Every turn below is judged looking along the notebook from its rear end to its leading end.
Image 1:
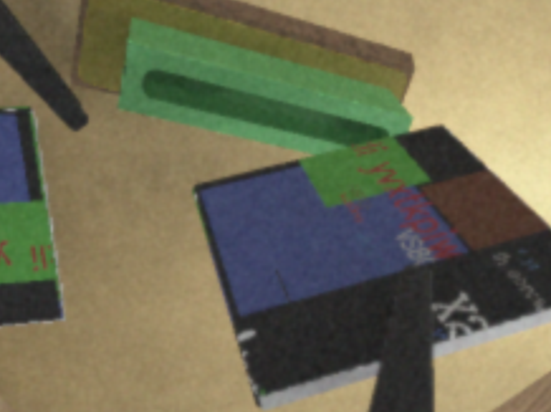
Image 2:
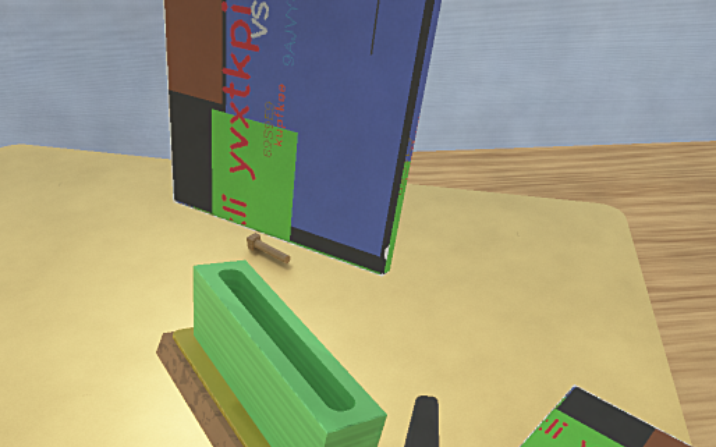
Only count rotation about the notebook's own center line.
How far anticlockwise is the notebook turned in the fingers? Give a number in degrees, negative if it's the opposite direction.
7
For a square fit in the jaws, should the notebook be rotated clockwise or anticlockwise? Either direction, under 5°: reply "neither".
clockwise
